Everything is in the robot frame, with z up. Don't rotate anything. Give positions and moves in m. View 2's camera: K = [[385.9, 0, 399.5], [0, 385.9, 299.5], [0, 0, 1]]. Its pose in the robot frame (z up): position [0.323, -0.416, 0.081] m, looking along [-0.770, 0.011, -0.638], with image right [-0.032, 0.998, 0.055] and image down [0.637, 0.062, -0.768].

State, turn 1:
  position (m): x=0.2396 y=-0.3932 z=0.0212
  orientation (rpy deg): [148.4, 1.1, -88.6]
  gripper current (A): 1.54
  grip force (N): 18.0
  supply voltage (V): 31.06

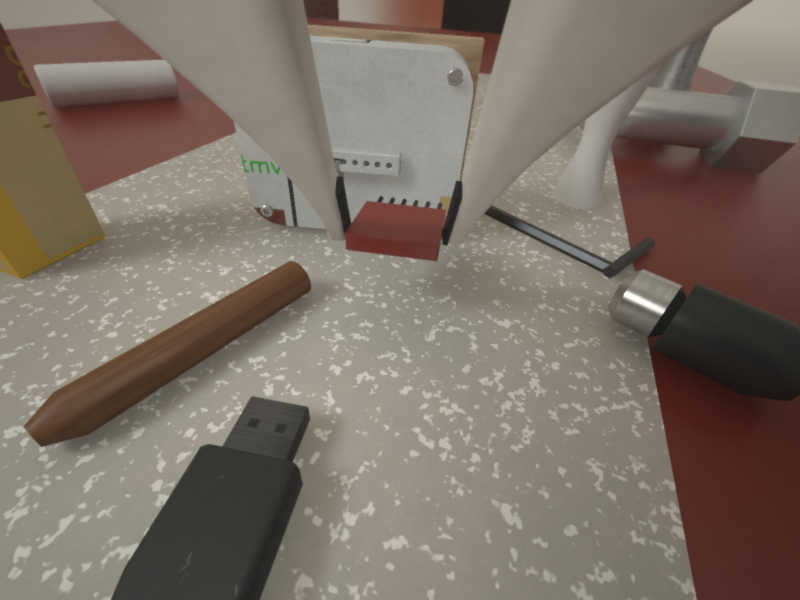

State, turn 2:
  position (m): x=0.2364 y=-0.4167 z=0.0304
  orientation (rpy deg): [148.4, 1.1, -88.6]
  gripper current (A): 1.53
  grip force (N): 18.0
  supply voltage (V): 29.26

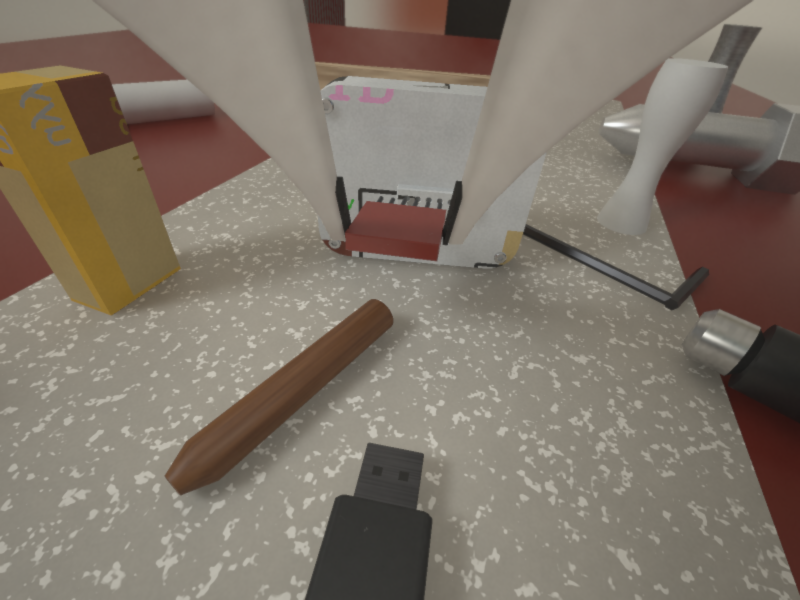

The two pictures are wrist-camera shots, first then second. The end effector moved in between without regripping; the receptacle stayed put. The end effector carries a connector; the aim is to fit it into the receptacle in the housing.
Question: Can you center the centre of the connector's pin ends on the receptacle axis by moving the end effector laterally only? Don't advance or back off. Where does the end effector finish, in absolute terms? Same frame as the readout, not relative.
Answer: x=0.2368 y=-0.4094 z=0.0271
